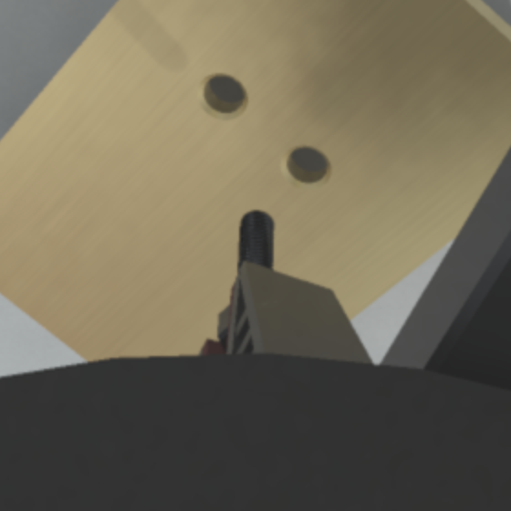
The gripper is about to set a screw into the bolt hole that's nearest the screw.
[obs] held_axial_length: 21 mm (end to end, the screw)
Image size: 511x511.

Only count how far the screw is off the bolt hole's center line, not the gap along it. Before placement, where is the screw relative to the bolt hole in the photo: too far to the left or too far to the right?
It's too far to the left.

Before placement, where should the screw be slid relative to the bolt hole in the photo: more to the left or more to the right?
It should be slid more to the right.

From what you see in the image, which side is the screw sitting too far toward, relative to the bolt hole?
The left

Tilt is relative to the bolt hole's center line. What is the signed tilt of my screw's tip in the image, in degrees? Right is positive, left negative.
-12°

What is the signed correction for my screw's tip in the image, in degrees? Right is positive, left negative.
12°
